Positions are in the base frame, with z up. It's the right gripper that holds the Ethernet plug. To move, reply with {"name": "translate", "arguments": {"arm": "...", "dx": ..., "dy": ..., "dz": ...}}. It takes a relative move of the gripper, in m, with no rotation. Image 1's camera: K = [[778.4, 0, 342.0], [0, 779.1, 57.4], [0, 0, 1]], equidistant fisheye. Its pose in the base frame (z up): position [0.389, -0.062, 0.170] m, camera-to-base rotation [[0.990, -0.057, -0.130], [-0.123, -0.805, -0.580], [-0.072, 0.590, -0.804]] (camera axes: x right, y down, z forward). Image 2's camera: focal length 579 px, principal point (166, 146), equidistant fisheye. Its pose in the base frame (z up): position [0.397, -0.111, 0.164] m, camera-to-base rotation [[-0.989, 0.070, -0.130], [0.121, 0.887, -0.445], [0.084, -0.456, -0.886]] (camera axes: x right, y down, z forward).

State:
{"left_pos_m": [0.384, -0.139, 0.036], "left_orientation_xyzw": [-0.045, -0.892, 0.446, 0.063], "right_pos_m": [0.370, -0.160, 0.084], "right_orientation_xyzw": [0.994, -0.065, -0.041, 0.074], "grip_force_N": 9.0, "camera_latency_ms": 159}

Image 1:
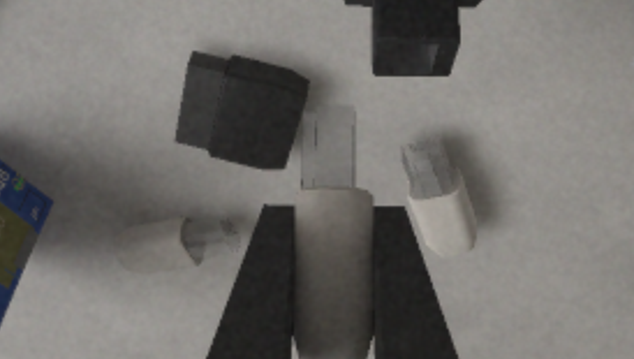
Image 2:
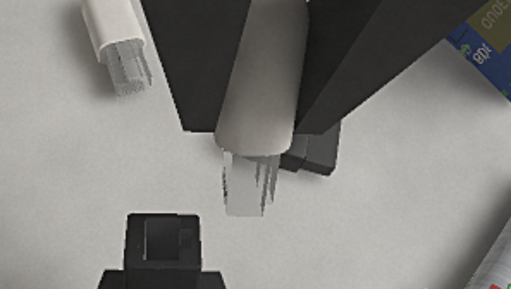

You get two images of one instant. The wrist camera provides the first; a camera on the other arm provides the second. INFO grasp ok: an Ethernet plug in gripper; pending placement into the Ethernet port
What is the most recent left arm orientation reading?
[-0.045, -0.892, 0.446, 0.063]
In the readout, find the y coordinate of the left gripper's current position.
-0.139 m
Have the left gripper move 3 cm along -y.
{"name": "translate", "arguments": {"arm": "left", "dx": 0.000, "dy": -0.030, "dz": 0.000}}
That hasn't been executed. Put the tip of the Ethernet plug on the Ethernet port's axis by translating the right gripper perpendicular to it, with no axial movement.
{"name": "translate", "arguments": {"arm": "right", "dx": 0.014, "dy": -0.002, "dz": -0.001}}
